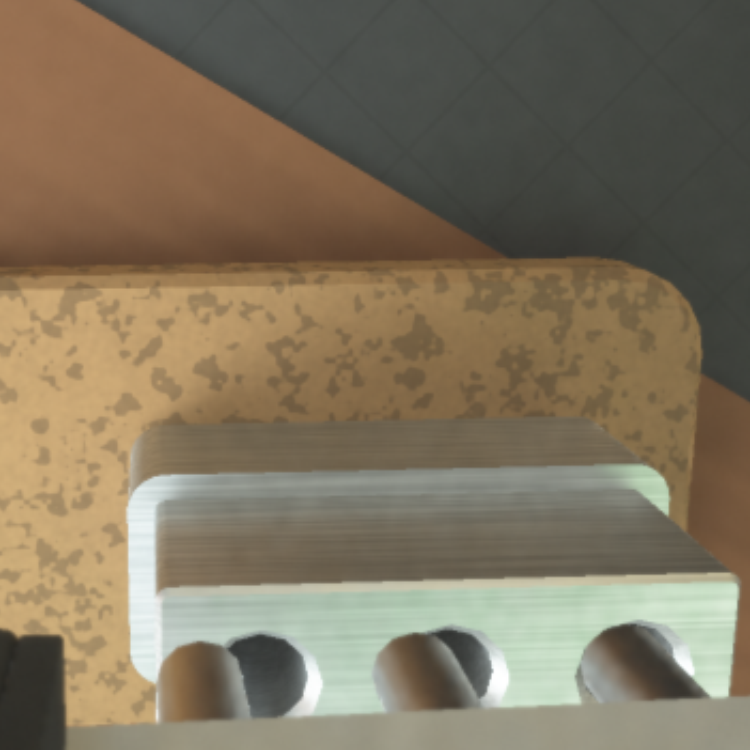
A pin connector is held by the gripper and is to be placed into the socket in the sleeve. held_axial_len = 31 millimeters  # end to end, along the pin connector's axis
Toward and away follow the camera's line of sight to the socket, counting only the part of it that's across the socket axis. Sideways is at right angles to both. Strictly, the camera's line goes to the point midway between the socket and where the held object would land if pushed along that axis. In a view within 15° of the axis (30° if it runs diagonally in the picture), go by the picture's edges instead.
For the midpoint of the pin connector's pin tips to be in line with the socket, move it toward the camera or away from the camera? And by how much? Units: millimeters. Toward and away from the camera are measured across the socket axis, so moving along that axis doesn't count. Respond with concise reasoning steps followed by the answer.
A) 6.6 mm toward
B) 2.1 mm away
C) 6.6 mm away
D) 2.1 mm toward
Leading end at (413, 671), socket at (449, 679)
Gap along the axis ≈ 6.7 mm
Pushed straight in, it lands at (385, 605)
Its miss has a component of 93.8 px toward the camera
Scale that way ≈ 14.28 px/mm
Offset = 93.8 / 14.28 = 6.6 mm
Answer: C
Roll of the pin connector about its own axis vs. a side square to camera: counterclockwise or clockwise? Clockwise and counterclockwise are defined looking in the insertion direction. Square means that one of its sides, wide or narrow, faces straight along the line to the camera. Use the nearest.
Clockwise
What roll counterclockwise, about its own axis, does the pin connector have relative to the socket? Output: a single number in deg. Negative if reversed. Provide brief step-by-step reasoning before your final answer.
Across its leading end, its midline runs from (160, 682) to (658, 660)
Matched to the socket, that would run from (160, 684) to (658, 658)
So it's rolled about 1° clockwise
Answer: -1
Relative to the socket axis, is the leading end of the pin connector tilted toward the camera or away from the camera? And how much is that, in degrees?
Toward, 1°
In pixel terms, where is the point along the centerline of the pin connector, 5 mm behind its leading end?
(443, 732)
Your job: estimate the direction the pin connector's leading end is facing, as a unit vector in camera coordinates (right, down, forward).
[-0.07, -0.17, 0.98]
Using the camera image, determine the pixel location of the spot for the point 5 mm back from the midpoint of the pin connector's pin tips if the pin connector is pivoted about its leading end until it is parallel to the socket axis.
(440, 732)
